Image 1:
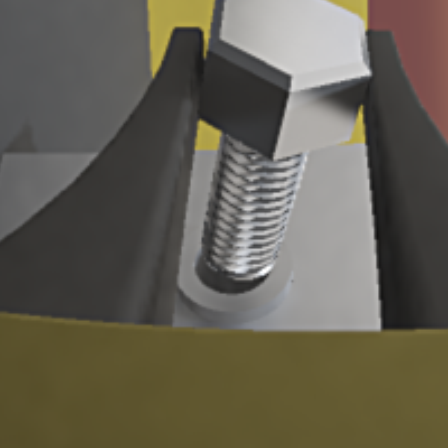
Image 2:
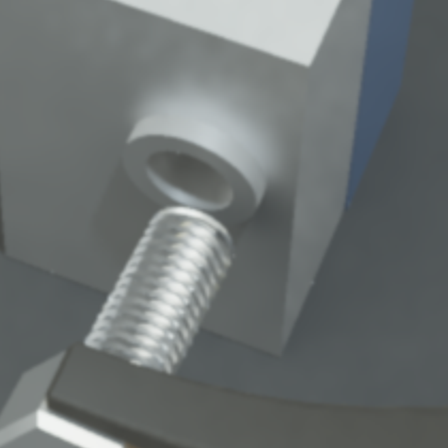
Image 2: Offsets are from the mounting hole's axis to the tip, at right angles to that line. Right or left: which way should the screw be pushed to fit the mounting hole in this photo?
It should be pushed to the left.
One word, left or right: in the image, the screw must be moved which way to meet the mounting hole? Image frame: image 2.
left
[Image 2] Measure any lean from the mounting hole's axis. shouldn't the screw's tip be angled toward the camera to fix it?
yes
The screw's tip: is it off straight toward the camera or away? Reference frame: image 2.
Away, by 9.7°.
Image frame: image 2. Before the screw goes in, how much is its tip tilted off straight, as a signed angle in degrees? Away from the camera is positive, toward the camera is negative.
+9.7°
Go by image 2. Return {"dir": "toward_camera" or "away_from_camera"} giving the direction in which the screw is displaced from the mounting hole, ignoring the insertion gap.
{"dir": "toward_camera"}
